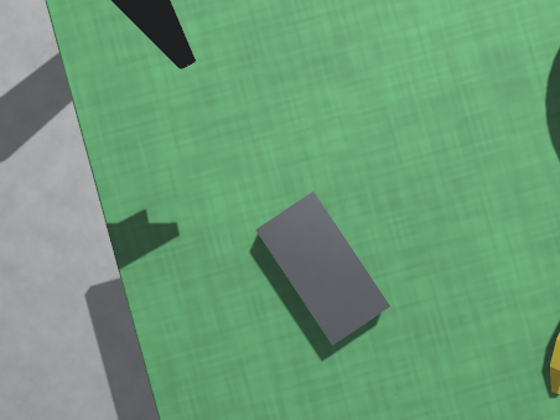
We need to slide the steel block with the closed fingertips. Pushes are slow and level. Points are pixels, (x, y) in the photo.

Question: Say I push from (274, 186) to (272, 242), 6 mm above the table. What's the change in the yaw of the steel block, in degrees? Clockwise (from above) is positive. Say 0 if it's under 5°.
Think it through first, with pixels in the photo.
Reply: In the photo, it goes mostly down.
The center of mass is at (322, 266).
The push's line passes left of the center of mass.
Pushing down, left of the center of mass, turns it counterclockwise.
Answer: -13
